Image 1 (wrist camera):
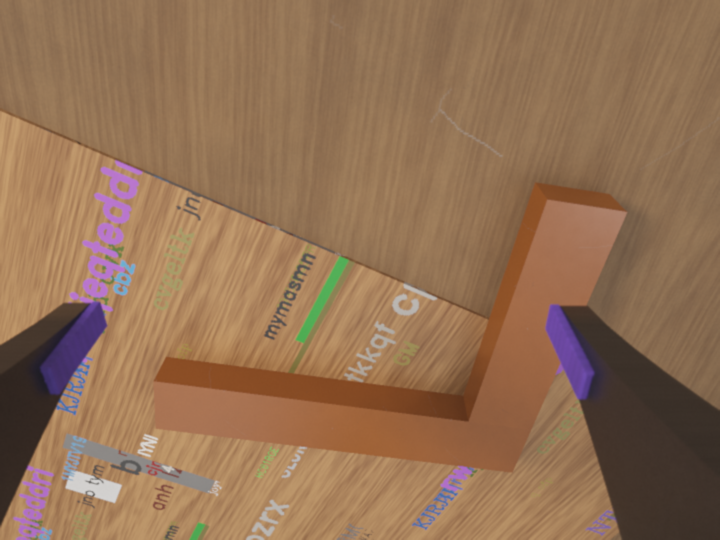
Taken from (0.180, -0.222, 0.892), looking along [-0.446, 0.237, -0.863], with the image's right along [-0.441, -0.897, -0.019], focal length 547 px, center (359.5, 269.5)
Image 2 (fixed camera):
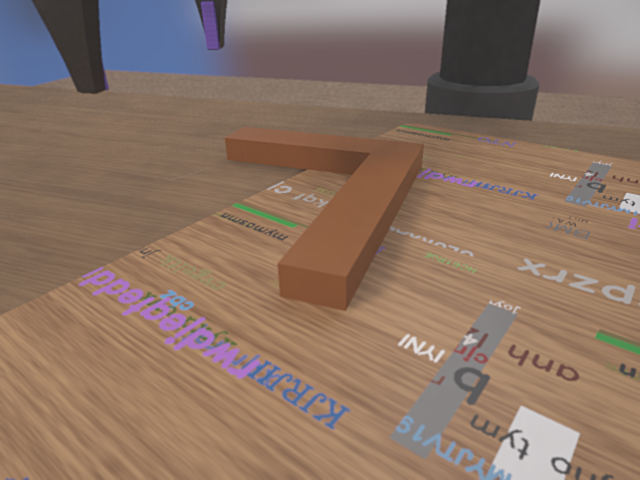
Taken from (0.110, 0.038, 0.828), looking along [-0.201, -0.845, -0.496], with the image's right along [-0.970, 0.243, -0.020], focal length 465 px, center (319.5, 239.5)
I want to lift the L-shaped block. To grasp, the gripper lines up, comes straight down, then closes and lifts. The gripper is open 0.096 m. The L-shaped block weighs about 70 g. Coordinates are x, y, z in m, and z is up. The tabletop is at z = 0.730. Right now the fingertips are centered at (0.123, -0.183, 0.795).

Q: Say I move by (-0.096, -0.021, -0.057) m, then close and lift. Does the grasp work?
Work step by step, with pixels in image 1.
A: Open fingertips: (378, 395) and (635, 398)
Their height above the table: 0.008 m
Way in: a finger hits the L-shaped block at (377, 410).
Answer: No.

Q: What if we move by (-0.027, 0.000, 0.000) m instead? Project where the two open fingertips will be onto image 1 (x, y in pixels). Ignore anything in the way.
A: (178, 397) and (580, 401)

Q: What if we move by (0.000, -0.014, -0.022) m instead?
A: (187, 242) and (578, 243)

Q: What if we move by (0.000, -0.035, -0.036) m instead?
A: (268, 186) and (640, 187)

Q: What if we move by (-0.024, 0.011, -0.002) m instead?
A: (135, 396) and (528, 400)

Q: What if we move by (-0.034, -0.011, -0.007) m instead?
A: (240, 381) and (622, 384)
